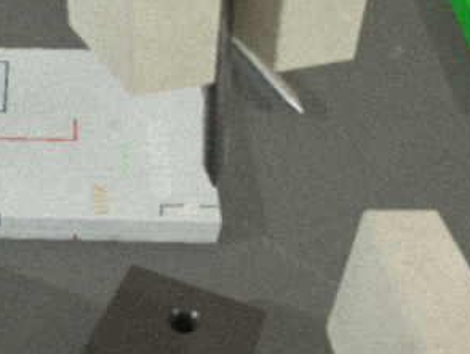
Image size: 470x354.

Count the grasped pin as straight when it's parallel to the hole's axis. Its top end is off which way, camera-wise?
Toward the camera.
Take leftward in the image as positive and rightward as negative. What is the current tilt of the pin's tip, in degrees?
-7°
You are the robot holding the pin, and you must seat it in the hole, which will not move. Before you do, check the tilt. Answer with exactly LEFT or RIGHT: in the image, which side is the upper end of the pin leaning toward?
LEFT
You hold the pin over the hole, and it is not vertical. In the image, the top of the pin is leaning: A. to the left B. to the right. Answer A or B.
A
